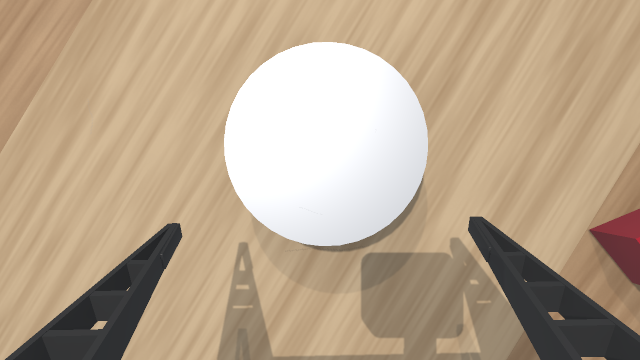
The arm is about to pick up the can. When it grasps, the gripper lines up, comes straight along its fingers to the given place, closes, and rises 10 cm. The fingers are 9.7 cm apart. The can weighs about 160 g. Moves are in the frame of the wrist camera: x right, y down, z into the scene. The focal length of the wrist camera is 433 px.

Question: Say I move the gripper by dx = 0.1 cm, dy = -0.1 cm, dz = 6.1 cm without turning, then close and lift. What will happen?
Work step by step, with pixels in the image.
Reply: Open fingertips: (224, 214) and (427, 209)
Their height above the table: 0.8 cm
Way in: clear.
The fingers overlap it by 2.9 cm from their tips.
They meet a corner or a slope.
That's too steep for friction to hold.
Answer: It slips out as the fingers close.
